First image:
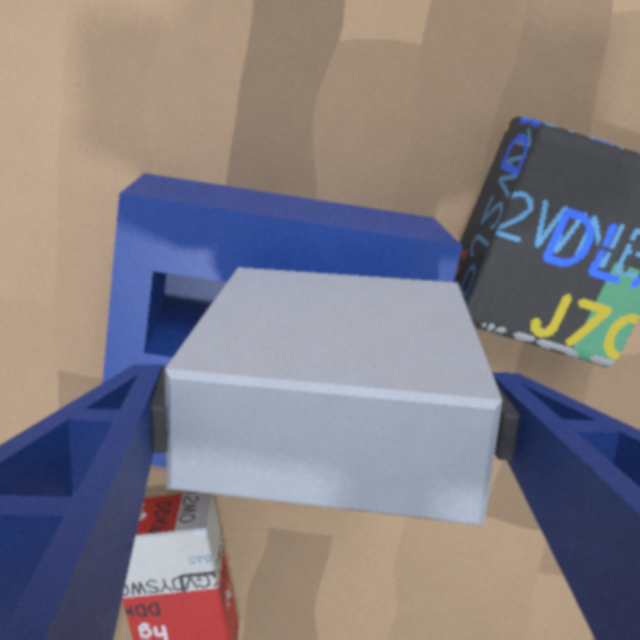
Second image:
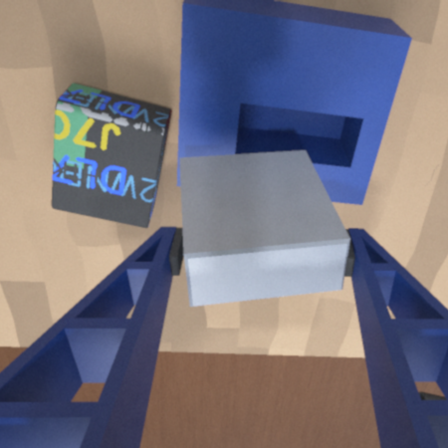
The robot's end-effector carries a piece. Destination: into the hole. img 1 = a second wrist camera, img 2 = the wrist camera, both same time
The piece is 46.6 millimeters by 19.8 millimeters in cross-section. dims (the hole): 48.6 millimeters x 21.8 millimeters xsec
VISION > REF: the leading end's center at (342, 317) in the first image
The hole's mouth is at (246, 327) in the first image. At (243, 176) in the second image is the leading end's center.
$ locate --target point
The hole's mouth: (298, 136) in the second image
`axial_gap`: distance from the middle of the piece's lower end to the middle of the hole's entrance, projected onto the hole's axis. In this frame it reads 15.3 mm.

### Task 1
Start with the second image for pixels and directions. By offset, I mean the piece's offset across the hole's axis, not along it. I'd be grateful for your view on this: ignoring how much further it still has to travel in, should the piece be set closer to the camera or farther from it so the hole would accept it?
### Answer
closer
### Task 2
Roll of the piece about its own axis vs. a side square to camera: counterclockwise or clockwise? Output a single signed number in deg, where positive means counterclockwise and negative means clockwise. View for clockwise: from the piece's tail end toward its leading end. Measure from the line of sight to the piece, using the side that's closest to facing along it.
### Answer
-12
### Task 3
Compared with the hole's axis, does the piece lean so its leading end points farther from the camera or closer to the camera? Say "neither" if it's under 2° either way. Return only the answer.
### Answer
neither
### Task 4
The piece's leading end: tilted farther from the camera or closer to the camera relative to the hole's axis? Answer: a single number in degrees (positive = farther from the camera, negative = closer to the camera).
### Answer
-1
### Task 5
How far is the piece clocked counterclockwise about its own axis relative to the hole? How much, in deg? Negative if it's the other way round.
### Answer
7
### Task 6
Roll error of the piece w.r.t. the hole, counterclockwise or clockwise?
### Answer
counterclockwise
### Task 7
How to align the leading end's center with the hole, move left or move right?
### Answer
right
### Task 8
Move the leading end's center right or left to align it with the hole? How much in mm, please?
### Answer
23 mm right
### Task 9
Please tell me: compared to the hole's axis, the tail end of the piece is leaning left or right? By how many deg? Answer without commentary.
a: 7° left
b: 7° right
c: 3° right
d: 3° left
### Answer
b
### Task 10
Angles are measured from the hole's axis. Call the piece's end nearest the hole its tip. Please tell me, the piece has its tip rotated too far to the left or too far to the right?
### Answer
Too far to the left.
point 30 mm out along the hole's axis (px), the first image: (239, 380)
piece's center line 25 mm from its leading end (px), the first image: (336, 361)
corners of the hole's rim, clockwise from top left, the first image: (152, 270), (352, 301), (335, 382), (143, 353)
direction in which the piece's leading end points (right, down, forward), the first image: [0.16, -0.29, 0.94]
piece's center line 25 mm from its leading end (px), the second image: (253, 212)
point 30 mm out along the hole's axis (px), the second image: (305, 173)
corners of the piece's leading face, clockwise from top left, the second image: (182, 158), (302, 151), (299, 192), (186, 200)
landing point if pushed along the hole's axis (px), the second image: (244, 157)
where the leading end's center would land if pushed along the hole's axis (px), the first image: (337, 295)
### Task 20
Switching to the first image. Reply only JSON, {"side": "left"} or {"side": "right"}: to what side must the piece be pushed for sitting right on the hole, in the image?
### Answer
{"side": "left"}
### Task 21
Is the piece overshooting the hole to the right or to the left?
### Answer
right
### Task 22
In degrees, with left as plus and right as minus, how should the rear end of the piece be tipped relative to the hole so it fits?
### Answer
-7°
